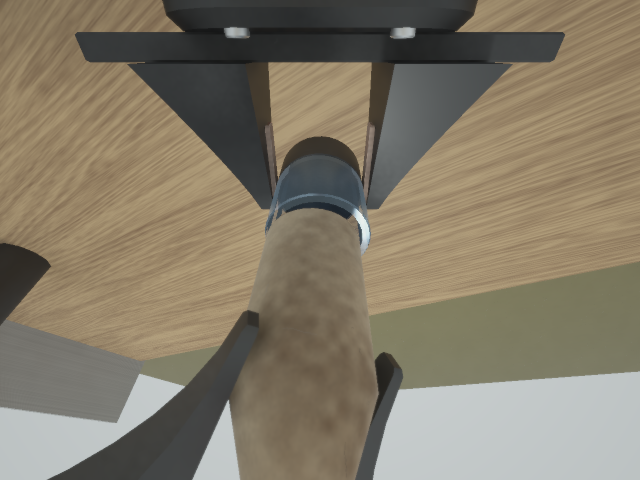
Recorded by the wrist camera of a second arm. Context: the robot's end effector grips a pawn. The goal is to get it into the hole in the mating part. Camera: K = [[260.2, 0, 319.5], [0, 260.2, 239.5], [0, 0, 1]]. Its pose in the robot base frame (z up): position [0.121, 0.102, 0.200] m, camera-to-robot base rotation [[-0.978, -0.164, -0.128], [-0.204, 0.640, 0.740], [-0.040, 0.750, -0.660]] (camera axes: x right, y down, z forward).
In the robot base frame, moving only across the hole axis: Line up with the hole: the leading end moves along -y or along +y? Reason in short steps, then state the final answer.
Move right ≈ 1.2 mm, along [-0.99, -0.15, -0.01]
Move farther from the camera ≈ 1.7 mm, along [-0.15, 0.98, 0.10]
y: 1.2 × -0.15 + 1.7 × 0.98 = 1.5 mm
Answer: +y
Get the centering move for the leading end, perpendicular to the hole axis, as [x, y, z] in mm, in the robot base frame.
[-1.5, 1.5, 0.2]
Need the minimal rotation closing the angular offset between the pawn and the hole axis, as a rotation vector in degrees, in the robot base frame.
[0, 0, 0]
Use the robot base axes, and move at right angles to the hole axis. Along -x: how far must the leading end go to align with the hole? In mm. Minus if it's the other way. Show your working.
Move right ≈ 1.2 mm, along [-0.99, -0.15, -0.01]
Move farther from the camera ≈ 1.7 mm, along [-0.15, 0.98, 0.10]
x: 1.2 × -0.99 + 1.7 × -0.15 = -1.4 mm
Answer: 1.4
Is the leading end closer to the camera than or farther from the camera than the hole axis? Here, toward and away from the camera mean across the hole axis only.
closer
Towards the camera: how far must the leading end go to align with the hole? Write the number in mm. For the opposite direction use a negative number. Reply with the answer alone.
-1.7
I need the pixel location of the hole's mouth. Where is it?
(317, 239)
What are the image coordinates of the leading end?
(312, 244)
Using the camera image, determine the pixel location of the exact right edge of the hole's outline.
(361, 241)
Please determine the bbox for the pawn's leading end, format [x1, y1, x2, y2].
[268, 208, 357, 273]
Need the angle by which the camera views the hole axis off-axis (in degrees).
43°
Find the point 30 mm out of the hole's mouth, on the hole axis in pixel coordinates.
(312, 341)
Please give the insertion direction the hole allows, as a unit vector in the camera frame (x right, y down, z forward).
[0.03, -0.68, 0.73]
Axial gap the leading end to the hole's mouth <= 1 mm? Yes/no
no
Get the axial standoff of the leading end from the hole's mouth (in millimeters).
4.1 mm
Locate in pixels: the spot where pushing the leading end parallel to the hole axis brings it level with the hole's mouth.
(313, 234)
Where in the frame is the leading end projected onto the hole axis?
(317, 249)
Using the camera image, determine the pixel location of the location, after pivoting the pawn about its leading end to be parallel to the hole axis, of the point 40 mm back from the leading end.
(301, 423)
